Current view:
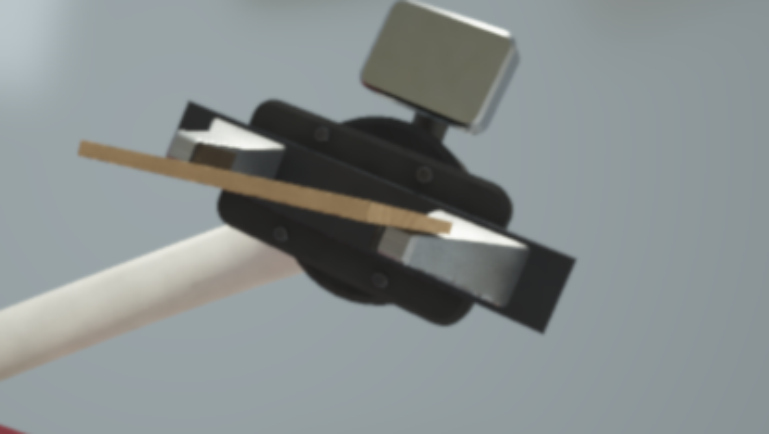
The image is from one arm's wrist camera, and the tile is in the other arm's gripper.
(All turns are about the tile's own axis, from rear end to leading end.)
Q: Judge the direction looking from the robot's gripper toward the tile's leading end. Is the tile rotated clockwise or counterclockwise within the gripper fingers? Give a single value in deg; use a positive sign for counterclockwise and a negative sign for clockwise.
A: -11
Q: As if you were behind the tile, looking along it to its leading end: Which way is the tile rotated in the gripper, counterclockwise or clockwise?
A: Clockwise
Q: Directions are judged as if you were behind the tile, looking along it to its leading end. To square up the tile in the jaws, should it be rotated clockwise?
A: No
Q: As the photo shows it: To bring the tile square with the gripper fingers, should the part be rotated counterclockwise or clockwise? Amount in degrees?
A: 11 degrees clockwise
